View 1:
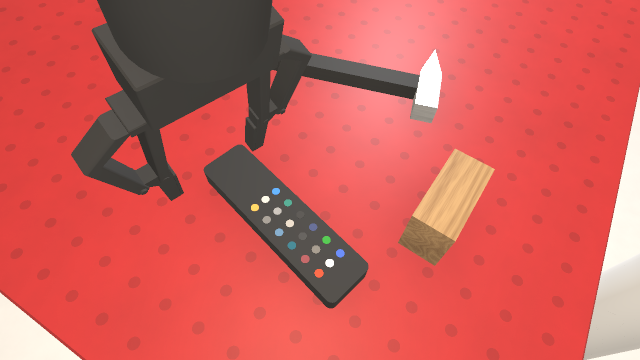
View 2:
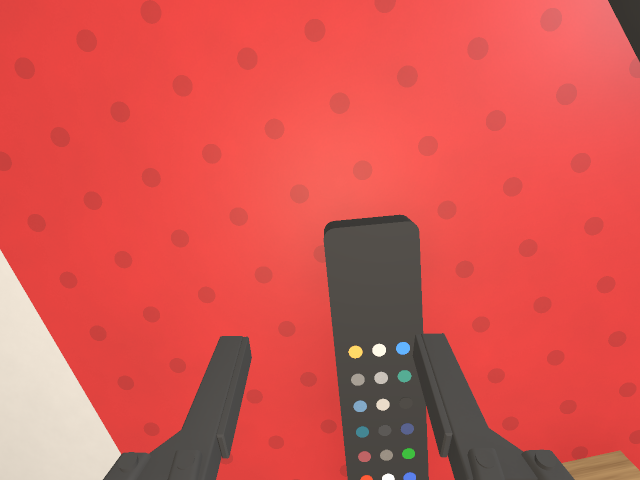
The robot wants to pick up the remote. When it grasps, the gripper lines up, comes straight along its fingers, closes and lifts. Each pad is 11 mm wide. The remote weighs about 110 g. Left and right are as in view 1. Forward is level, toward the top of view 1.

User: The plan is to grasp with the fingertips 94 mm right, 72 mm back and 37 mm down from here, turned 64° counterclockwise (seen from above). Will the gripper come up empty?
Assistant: Yes.
